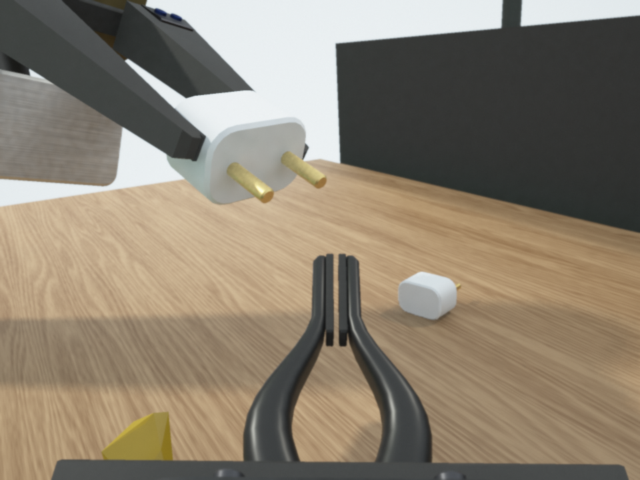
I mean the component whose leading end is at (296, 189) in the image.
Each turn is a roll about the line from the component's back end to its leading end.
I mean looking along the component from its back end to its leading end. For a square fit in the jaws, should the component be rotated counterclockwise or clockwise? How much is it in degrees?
counterclockwise, 16°
